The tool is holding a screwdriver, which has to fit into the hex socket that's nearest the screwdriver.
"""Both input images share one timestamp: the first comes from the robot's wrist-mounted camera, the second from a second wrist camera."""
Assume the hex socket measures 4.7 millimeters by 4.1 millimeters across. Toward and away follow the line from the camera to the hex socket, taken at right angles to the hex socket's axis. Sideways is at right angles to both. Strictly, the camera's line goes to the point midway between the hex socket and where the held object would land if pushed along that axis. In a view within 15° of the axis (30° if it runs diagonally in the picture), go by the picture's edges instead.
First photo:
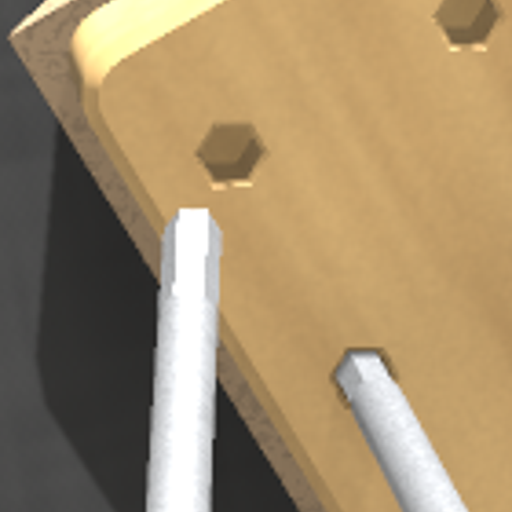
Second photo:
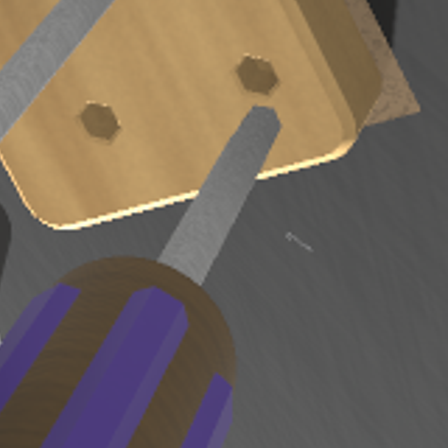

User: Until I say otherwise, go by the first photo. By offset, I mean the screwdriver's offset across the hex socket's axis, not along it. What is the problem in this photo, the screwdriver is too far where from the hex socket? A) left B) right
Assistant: A
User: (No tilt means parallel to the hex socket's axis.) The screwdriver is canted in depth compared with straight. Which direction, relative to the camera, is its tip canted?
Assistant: Toward the camera
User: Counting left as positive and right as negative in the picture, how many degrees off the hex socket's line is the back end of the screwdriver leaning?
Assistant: 16°
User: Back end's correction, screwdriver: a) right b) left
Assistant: a
